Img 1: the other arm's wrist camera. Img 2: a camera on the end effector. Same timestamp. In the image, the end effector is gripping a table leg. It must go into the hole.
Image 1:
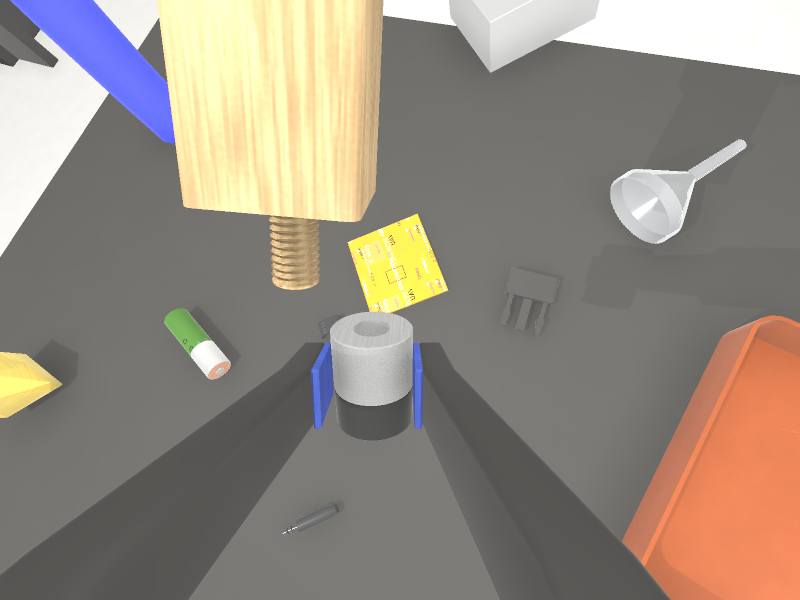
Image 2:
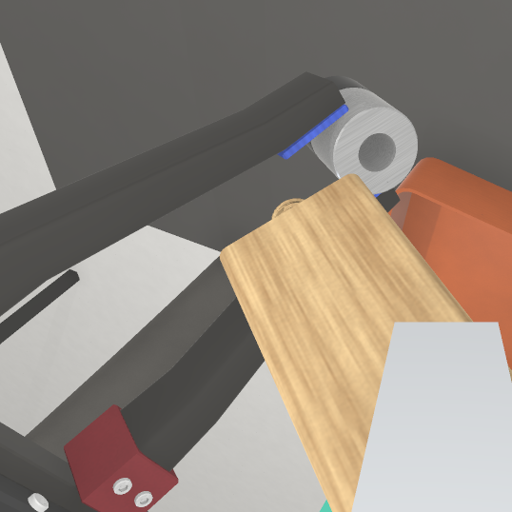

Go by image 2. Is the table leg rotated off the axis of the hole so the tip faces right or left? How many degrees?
0°
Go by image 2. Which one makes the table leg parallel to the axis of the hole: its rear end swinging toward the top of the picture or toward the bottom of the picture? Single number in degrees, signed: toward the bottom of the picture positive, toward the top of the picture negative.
-6
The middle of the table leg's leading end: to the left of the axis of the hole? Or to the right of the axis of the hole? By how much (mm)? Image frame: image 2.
31.2 mm left
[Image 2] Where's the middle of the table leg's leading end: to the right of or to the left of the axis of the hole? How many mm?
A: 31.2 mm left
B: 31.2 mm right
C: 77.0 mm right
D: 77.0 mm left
A
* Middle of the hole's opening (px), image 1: (371, 328)
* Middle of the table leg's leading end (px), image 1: (296, 281)
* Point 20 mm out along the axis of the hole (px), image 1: (369, 264)
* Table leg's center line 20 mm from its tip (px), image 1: (293, 186)
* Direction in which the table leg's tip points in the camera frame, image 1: [-0.08, 0.90, 0.43]
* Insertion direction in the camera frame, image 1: [0.01, 0.92, 0.39]
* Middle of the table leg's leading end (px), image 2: (292, 216)
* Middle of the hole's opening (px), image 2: (377, 152)
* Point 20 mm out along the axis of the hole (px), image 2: (410, 181)
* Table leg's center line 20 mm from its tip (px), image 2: (324, 268)
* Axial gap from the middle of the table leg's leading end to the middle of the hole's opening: 25.3 mm
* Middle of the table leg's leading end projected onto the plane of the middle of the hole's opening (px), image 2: (261, 173)
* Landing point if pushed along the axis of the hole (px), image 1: (307, 381)
